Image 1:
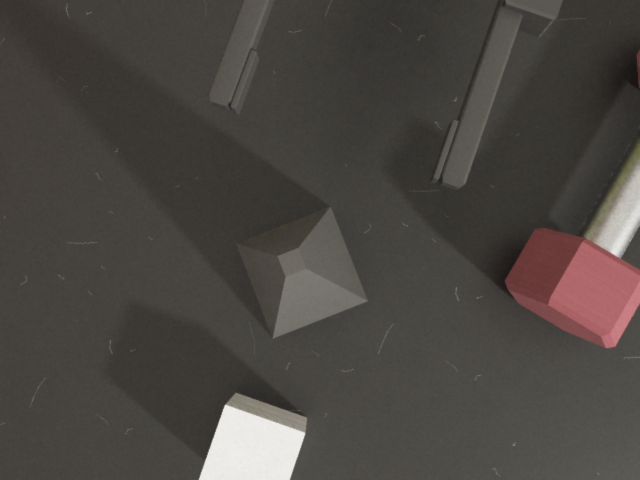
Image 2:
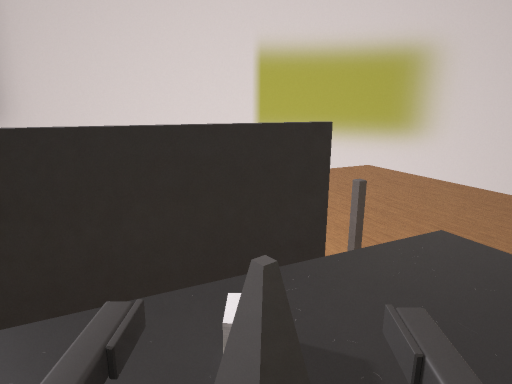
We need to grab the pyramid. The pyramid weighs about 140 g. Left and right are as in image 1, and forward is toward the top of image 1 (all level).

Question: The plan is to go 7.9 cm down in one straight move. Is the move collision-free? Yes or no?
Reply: Yes
